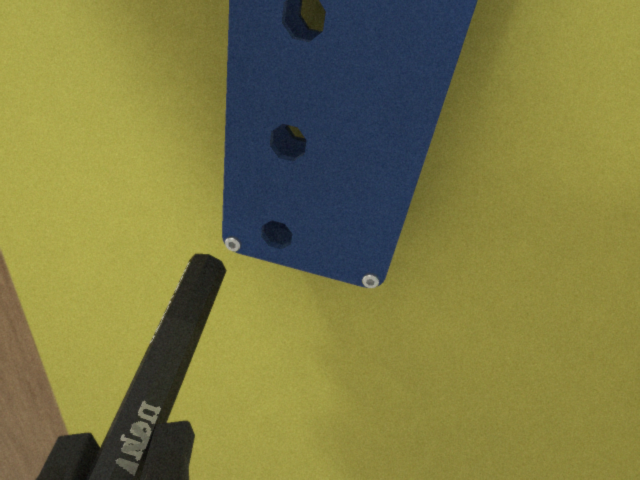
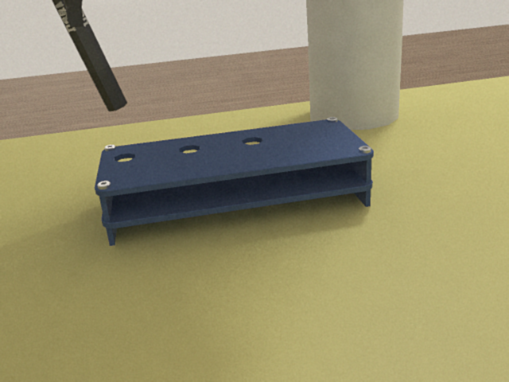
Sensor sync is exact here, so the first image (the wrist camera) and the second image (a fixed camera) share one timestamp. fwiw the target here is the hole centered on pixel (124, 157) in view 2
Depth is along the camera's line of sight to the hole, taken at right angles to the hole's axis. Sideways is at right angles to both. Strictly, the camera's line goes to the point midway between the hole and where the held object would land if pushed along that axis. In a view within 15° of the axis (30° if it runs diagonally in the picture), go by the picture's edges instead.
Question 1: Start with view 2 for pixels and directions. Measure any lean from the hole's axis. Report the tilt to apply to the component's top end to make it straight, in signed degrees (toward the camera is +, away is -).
-3°
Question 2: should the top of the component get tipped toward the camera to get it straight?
no
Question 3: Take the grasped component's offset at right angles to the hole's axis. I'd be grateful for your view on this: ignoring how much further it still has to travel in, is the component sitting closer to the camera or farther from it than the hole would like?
farther
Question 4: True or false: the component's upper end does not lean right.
true
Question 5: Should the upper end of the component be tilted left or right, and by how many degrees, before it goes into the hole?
Right, 15 degrees
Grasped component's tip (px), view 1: (208, 264)
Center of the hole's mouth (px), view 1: (276, 235)
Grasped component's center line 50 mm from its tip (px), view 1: (146, 407)
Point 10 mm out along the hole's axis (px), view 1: (268, 249)
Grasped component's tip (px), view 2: (117, 106)
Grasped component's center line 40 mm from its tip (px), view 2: (86, 44)
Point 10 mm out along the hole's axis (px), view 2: (121, 141)
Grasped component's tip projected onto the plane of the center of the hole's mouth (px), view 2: (125, 148)
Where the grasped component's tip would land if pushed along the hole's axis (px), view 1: (237, 224)
